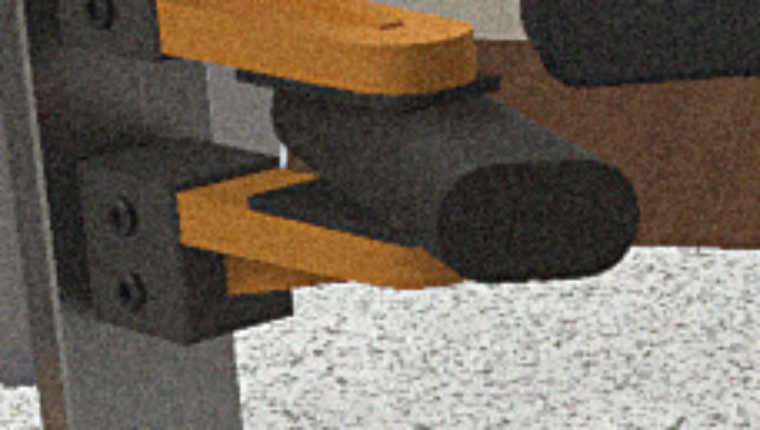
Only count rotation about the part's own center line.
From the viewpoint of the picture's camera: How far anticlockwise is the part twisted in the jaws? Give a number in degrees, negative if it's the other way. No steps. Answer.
-5
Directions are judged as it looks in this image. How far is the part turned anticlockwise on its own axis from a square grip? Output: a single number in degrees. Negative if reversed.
-5
